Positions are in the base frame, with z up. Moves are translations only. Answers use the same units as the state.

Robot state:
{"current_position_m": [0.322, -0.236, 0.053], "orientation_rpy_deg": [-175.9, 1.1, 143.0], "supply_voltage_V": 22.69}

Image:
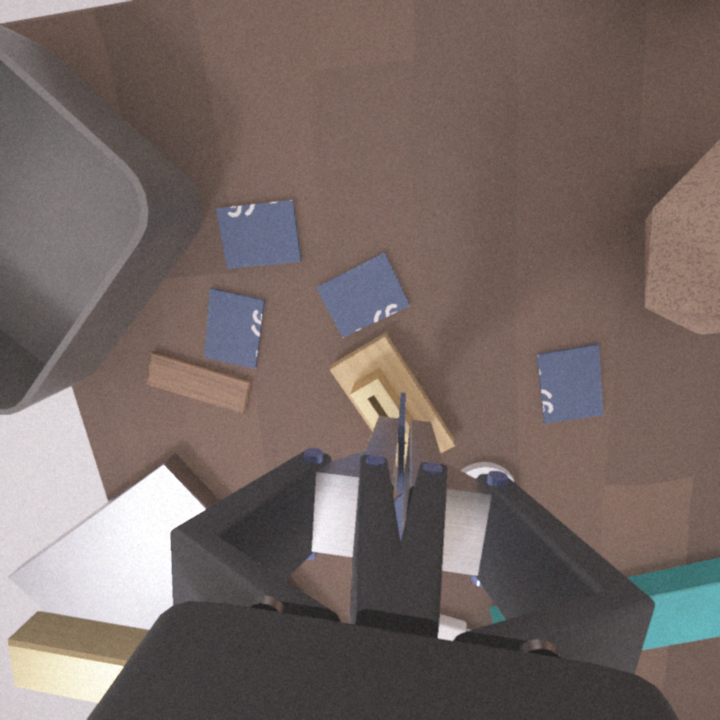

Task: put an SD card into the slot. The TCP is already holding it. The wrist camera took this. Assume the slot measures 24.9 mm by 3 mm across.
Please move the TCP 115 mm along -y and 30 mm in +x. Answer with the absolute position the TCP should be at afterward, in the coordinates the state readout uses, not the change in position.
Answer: [0.352, -0.351, 0.053]
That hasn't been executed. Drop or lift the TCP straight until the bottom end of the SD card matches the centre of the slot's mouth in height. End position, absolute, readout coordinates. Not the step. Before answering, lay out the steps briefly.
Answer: Now at [0.322, -0.236, 0.053]
Move by [0.000, 0.000, -0.004]
x: 0.322 + 0.000 = 0.322
y: -0.236 + 0.000 = -0.236
z: 0.053 - 0.004 = 0.049
Final answer: [0.322, -0.236, 0.049]
